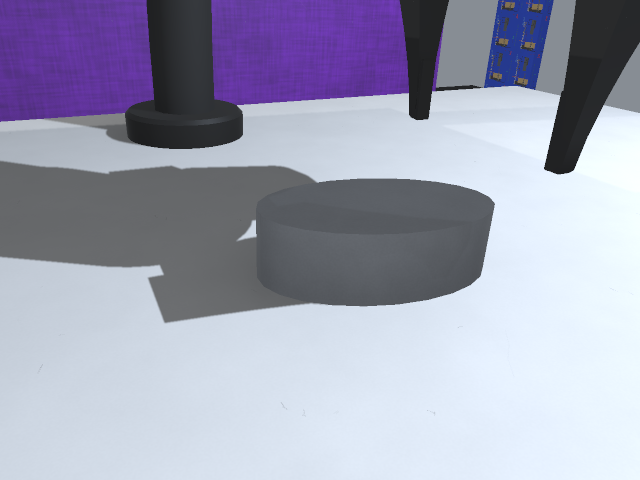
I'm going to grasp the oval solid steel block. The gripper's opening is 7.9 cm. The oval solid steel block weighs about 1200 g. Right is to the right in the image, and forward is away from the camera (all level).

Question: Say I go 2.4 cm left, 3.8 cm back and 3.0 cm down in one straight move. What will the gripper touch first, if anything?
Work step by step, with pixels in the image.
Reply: Path of the gripper's tip: (477, 140) to (427, 240)
Height above the table: 5.5 cm to 2.5 cm
After 4.5 cm, a finger hits the oval solid steel block at (388, 187).
Answer: The oval solid steel block
